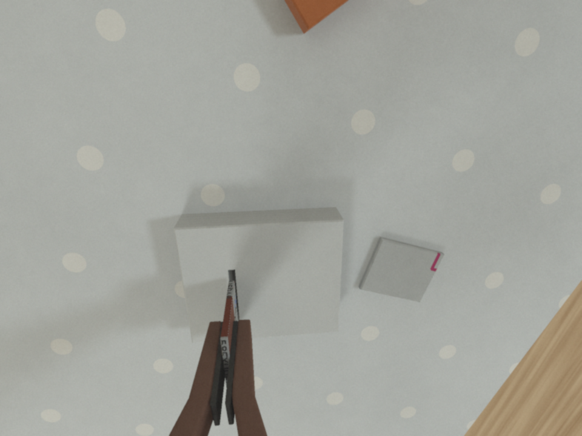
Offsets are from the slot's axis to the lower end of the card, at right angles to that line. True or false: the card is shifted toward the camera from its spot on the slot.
False

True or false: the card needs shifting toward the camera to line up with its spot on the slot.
True
